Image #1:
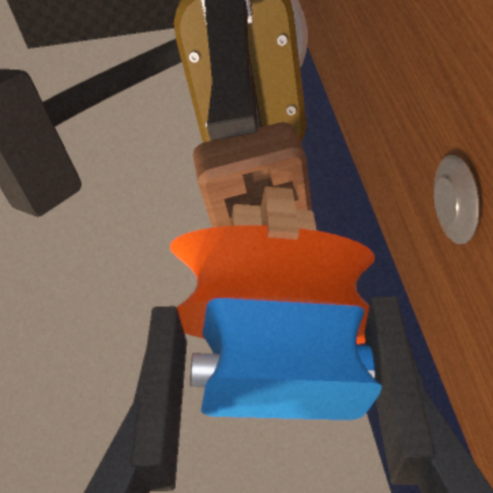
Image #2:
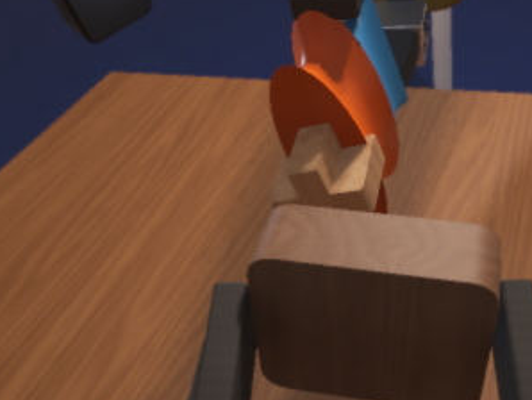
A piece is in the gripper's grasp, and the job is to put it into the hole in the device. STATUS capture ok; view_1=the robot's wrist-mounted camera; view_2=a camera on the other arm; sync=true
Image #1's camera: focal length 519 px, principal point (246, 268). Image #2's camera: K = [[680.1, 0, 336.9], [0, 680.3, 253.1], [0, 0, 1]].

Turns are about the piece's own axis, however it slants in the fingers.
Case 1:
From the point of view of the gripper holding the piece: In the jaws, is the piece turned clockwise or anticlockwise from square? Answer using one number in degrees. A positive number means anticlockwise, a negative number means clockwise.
-12
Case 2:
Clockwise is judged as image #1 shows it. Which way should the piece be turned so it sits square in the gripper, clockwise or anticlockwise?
Anticlockwise
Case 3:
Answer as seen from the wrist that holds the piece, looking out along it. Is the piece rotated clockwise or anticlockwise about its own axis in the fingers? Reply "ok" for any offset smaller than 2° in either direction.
Clockwise
